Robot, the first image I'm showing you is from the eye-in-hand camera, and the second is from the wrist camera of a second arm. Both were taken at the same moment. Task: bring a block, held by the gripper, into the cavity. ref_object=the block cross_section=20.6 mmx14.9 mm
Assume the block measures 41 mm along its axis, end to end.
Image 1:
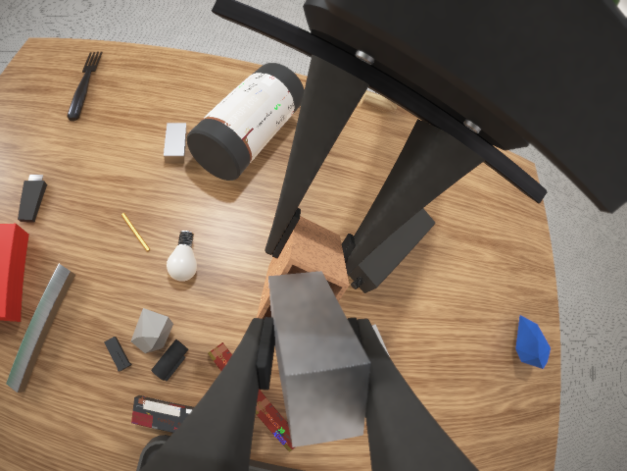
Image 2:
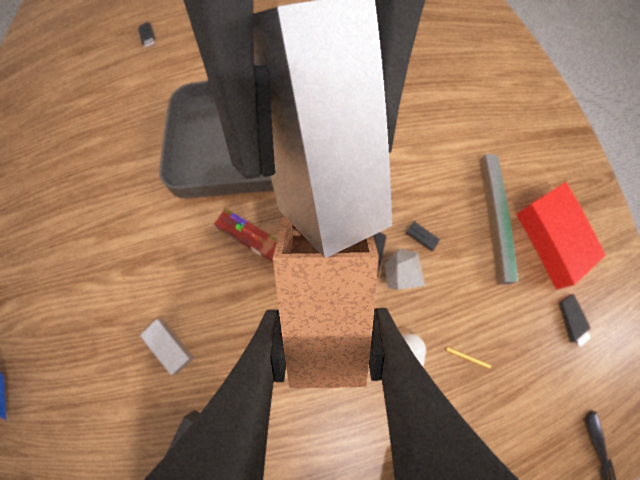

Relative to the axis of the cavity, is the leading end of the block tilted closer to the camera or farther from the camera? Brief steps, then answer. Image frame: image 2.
If it were straight, the block would be seen about 65° from end-on
It's seen about 56° from end-on
Its tail end leans 65 - 56 = 9° closer to the camera, so its leading end points farther from the camera
Answer: farther
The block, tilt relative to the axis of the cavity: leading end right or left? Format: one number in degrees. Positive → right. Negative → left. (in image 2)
7
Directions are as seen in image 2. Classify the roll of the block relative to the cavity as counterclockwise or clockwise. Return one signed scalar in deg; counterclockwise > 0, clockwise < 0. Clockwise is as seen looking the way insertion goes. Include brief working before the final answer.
Across its leading end, its midline runs from [299, 231] to [361, 204]
Matched to the cavity, that would run from [295, 221] to [368, 212]
So it's rolled about 29° counterclockwise
Answer: 29
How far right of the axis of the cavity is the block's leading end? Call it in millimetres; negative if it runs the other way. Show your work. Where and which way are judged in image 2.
Leading end at [331, 217], cavity at [325, 226]
Gap along the axis ≈ 2.3 mm
Pushed straight in, it lands at [331, 227]
Its miss has a component of 6.6 px right
Scale that way ≈ 4.83 px/mm
Offset = 6.6 / 4.83 = 1.4 mm
Answer: 1.4
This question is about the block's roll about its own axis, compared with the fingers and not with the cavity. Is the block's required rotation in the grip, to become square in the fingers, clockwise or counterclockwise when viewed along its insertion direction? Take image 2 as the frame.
Clockwise
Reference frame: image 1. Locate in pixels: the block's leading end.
[296, 306]
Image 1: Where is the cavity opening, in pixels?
[300, 304]
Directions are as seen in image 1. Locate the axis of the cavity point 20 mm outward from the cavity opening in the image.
[298, 349]
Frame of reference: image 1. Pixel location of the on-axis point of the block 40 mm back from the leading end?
[327, 406]
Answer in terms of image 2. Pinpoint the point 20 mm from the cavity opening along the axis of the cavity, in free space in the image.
[323, 130]
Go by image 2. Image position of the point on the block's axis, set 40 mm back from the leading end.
[297, 11]
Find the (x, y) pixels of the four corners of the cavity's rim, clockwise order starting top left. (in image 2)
[291, 206], [358, 205], [369, 252], [281, 253]
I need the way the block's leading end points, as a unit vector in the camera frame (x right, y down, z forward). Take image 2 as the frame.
[0.15, 0.78, 0.60]
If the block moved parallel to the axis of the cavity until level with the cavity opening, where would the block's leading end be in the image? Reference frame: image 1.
[297, 301]
